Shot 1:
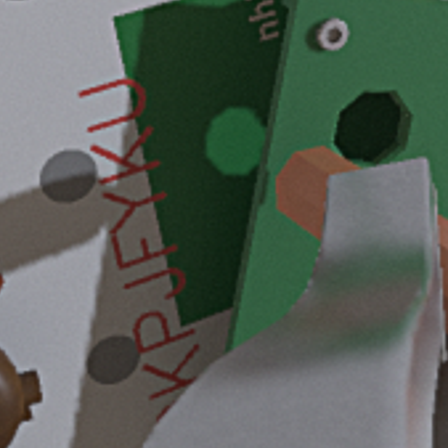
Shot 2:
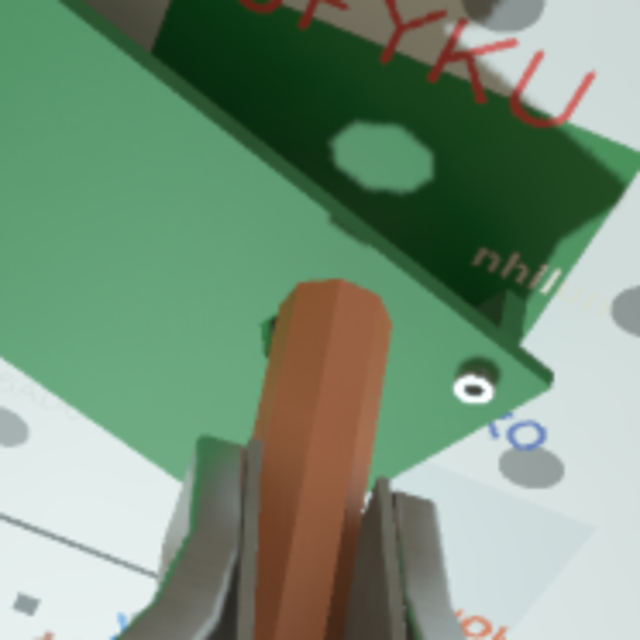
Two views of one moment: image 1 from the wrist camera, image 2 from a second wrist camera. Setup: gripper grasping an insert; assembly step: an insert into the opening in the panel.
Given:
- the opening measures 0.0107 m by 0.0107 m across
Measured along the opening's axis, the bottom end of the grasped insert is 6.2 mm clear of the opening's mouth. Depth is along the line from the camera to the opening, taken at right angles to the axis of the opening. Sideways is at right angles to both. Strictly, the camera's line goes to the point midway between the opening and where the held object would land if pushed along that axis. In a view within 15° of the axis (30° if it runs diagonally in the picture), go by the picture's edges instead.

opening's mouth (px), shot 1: (372, 130)
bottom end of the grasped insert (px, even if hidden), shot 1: (309, 184)
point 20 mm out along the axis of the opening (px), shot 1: (440, 185)
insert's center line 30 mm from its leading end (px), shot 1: (427, 262)
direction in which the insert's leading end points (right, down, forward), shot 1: [-0.49, -0.16, 0.85]
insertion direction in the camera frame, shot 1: [-0.44, -0.25, 0.86]
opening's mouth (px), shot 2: (318, 346)
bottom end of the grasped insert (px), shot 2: (336, 311)
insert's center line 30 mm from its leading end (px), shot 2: (285, 588)
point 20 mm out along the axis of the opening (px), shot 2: (277, 499)
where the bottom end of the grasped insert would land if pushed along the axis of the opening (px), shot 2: (348, 265)
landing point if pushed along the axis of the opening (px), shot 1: (292, 166)
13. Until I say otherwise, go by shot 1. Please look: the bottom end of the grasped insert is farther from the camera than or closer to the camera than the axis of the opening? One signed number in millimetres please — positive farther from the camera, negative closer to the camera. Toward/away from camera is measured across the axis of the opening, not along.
-5.9
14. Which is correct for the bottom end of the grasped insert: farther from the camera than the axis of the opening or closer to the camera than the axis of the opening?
closer
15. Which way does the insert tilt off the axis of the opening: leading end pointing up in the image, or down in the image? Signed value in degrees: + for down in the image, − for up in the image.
6
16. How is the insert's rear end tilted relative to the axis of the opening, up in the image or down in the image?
up
